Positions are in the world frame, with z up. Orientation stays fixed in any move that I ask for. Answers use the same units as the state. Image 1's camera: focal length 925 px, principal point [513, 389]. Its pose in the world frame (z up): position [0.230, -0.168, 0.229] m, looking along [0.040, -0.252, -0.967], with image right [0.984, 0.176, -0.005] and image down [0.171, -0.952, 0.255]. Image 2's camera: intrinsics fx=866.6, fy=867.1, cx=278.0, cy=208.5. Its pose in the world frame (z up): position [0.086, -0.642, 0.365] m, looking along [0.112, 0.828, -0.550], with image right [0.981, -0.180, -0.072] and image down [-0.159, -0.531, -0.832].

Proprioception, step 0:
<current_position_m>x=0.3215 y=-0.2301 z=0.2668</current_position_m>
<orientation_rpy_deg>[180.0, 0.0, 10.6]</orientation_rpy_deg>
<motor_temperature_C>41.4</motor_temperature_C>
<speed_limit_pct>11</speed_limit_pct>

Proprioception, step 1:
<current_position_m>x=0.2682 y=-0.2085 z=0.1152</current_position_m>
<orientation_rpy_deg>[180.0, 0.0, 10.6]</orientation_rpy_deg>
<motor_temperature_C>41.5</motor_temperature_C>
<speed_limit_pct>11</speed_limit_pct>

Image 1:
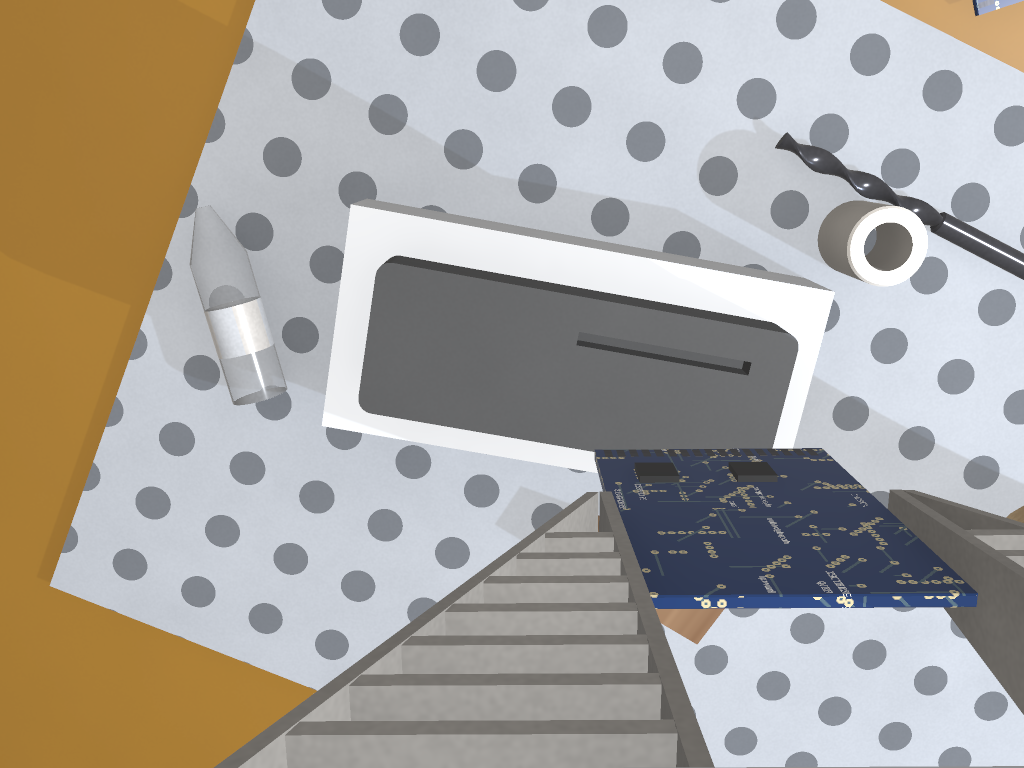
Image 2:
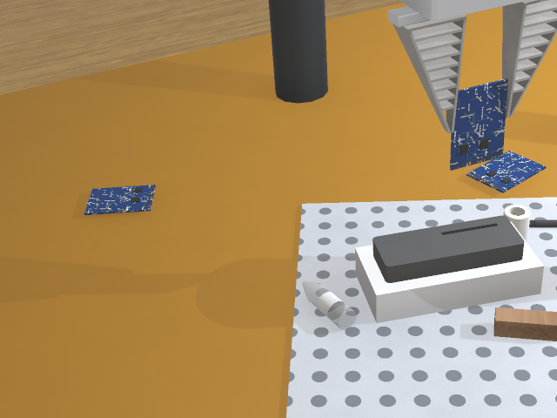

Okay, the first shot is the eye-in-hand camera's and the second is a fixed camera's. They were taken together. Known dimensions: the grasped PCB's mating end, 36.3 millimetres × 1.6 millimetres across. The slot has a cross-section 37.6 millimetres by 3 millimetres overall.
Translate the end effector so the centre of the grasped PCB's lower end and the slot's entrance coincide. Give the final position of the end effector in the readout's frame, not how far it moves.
x=0.2682 y=-0.2038 z=0.0628
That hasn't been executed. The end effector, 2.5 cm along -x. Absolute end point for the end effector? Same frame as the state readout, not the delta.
x=0.2432 y=-0.2085 z=0.1152
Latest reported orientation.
[180.0, 0.0, 10.6]
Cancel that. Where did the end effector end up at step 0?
x=0.3215 y=-0.2301 z=0.2668
